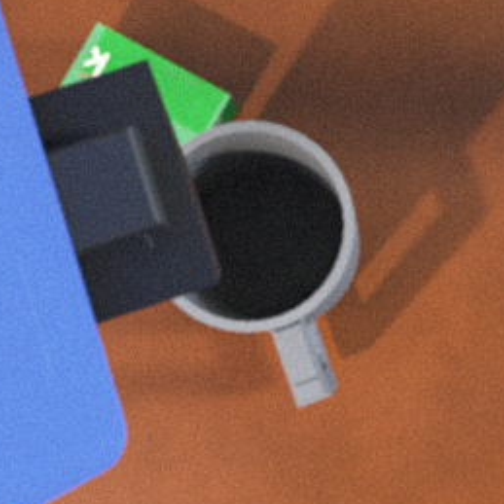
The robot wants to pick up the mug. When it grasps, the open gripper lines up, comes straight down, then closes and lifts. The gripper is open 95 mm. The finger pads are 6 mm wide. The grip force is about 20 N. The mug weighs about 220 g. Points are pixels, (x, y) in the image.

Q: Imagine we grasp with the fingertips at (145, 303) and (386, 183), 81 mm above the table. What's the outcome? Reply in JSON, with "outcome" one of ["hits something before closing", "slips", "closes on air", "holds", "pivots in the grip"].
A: {"outcome": "holds"}
